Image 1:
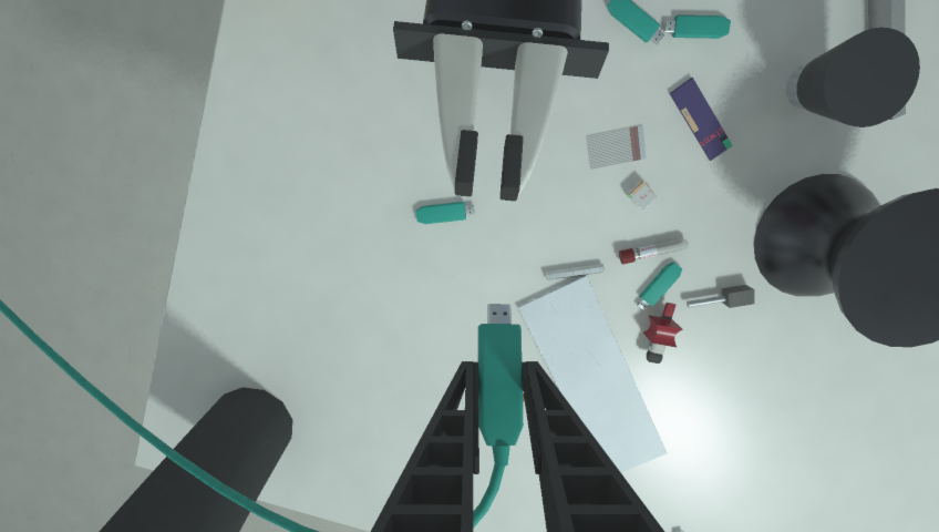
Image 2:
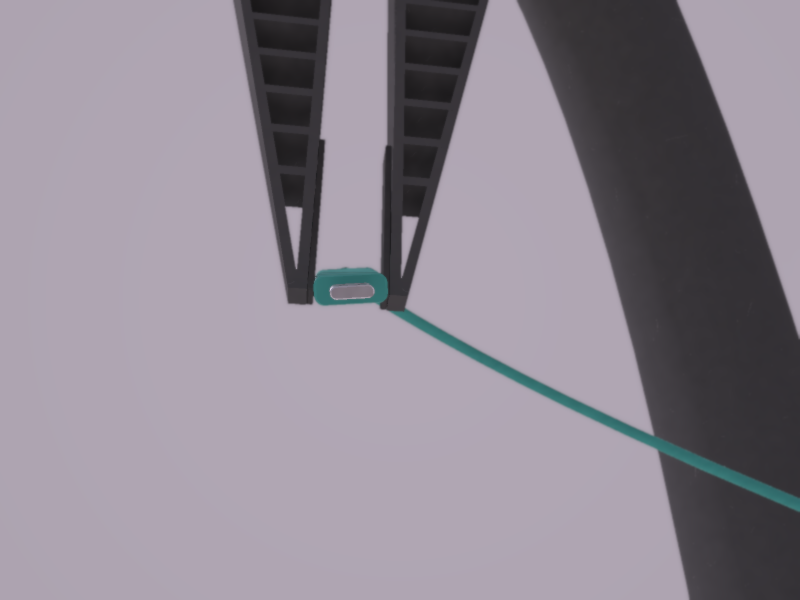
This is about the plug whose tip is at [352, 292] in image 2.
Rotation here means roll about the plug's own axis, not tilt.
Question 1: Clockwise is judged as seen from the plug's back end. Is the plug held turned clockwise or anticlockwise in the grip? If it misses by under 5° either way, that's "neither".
clockwise
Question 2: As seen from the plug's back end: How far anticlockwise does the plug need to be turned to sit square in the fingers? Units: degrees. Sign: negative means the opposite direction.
7
